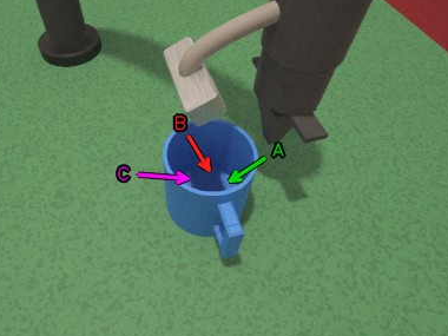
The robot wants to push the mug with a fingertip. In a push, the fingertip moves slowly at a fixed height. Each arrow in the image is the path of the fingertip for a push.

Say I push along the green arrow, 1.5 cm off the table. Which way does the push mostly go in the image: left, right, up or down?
left

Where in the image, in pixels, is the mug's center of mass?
(208, 187)

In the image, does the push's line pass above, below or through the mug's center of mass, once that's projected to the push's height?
Through it

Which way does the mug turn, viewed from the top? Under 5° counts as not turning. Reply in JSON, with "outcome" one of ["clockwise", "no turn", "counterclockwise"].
{"outcome": "no turn"}
